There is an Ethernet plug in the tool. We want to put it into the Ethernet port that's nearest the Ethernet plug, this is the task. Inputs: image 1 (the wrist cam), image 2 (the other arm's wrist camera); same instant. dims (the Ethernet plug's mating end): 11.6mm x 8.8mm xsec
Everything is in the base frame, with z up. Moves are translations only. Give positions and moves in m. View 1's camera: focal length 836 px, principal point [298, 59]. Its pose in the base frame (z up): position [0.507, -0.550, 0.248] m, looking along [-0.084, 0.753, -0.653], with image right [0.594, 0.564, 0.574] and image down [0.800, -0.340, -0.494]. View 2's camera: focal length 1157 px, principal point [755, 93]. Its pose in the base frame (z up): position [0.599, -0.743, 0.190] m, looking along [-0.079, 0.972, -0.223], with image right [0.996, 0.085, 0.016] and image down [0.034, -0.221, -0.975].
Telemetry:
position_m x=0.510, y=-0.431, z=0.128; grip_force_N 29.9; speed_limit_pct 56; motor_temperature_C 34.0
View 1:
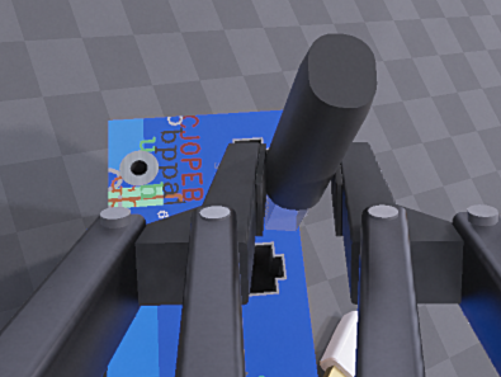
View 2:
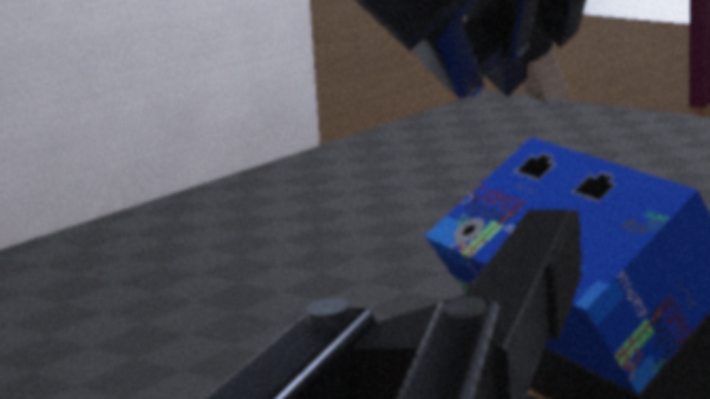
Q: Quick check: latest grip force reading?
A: 29.9 N
